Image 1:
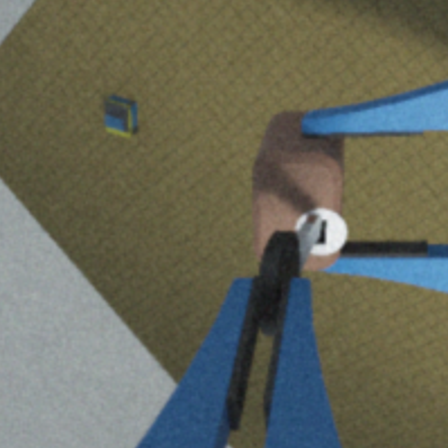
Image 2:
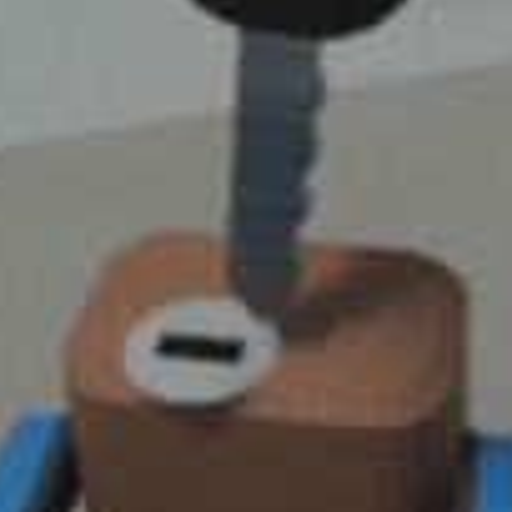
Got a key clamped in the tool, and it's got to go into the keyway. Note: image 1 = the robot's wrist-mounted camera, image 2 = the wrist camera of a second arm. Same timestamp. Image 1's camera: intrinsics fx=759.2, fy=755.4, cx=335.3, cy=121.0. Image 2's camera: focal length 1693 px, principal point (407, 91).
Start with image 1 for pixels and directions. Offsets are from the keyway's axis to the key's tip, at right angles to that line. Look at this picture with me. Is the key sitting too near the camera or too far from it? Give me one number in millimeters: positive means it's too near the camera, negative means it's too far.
+5.8 mm
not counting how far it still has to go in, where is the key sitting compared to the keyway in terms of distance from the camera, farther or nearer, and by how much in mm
nearer, 5.8 mm
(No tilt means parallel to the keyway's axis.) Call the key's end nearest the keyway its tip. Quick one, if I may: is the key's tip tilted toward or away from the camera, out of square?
Away
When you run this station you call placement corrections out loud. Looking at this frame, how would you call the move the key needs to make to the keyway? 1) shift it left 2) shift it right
2
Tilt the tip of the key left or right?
Left
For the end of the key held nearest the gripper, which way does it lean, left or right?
left
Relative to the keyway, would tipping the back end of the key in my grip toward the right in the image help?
Yes
